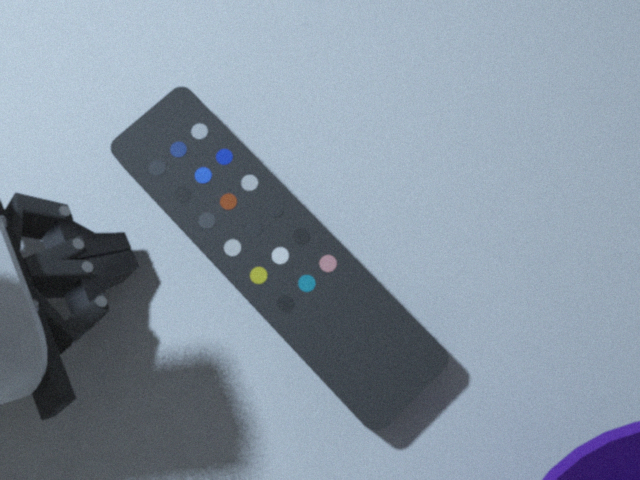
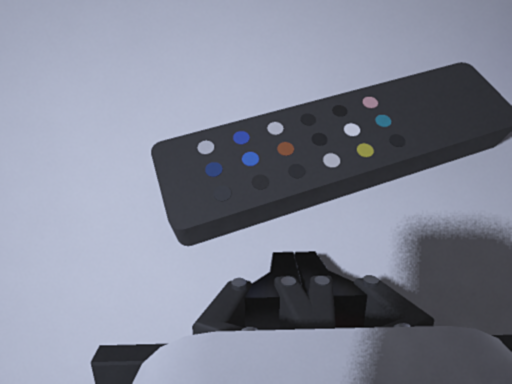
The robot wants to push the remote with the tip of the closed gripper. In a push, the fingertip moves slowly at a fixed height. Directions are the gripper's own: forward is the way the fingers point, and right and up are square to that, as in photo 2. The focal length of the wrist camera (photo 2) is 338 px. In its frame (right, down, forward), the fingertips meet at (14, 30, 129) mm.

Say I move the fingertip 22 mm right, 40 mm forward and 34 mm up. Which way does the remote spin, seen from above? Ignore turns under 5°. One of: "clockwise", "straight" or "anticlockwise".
clockwise
